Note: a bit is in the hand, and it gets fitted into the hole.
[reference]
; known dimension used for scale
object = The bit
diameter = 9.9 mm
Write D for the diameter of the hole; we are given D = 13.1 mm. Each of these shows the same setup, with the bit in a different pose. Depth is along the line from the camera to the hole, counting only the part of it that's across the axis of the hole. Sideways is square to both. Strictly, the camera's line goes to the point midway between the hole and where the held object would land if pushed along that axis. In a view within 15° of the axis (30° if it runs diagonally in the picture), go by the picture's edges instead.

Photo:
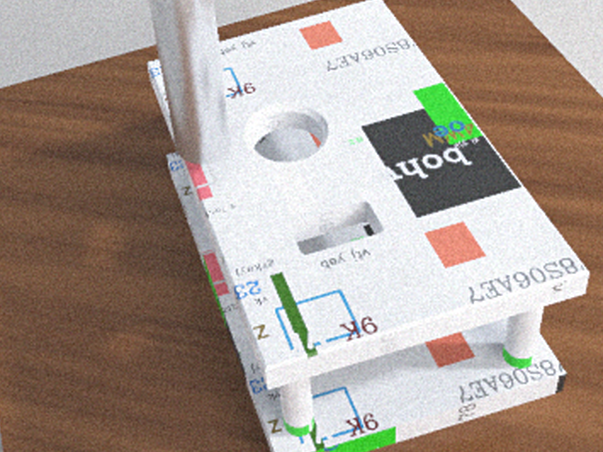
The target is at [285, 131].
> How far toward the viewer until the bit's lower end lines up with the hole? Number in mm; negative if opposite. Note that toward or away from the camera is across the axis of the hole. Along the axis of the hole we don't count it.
-4.3
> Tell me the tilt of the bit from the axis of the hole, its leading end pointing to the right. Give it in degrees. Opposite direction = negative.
-1
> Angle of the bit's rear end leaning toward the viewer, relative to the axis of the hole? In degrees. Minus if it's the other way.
+2
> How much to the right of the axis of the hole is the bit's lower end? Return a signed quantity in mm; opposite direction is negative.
-14.8

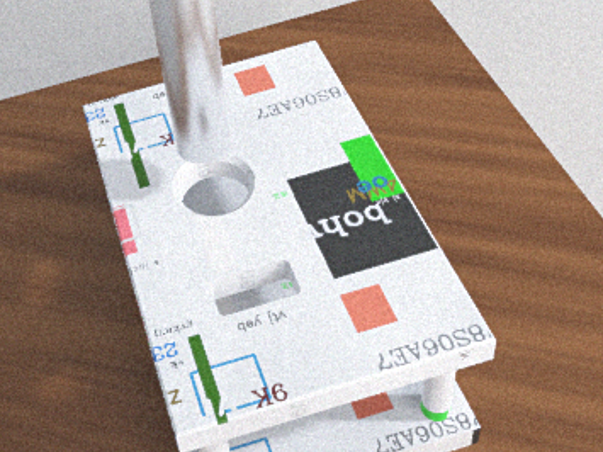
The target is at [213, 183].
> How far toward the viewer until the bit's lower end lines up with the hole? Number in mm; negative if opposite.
+1.1
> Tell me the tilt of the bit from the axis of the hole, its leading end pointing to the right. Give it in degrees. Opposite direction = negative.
0
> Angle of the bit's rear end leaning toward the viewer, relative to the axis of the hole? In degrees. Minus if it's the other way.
0
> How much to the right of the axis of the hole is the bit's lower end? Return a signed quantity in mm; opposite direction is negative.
-0.5

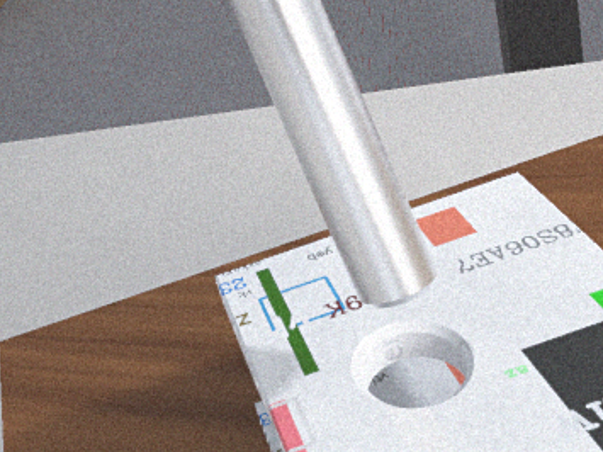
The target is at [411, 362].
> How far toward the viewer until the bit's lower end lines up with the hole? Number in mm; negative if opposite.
-1.7
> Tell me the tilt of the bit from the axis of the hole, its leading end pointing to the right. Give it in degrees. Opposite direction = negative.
+11
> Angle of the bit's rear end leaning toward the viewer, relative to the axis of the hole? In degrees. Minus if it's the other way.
-22
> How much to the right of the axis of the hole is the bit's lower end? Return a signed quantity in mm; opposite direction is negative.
+0.6

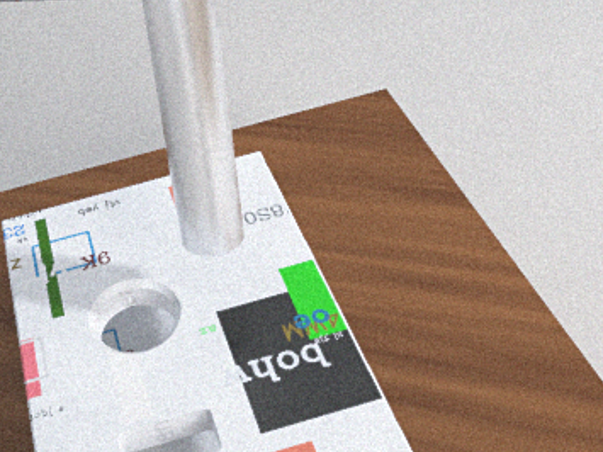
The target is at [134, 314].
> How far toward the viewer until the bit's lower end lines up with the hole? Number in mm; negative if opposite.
+1.0
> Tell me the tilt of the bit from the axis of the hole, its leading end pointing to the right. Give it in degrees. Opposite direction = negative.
-1
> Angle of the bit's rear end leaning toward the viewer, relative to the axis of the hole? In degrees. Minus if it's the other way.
-12
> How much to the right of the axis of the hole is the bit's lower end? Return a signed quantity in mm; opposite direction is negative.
+14.6

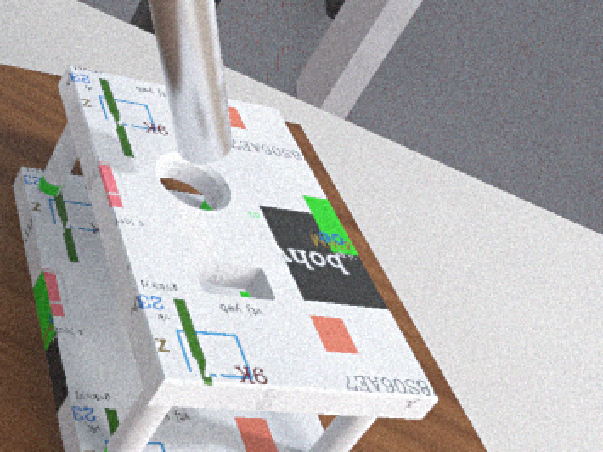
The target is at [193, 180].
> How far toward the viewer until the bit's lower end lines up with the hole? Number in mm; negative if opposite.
-1.1
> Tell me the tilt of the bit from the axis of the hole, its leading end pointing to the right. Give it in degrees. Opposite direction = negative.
+25
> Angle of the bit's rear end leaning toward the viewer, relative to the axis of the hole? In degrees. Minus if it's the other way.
+23
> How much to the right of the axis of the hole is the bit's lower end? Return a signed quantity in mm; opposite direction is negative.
-1.2
